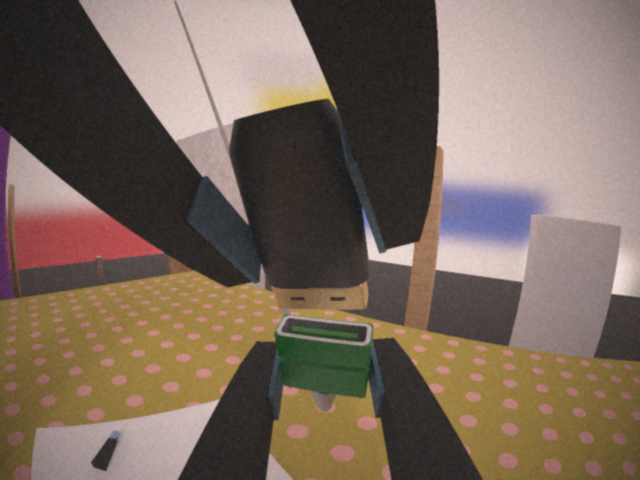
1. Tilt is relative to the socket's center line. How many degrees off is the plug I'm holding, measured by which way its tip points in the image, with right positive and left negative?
8.0°

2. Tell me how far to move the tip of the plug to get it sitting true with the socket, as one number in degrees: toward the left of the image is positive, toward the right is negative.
8.0°

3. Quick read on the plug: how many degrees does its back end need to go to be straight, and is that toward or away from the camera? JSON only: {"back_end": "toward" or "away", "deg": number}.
{"back_end": "away", "deg": 2.8}

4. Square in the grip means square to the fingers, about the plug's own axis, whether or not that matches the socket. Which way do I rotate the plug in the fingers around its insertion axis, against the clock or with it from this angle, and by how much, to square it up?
Against the clock, 6.6°

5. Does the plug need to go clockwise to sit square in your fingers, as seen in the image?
No
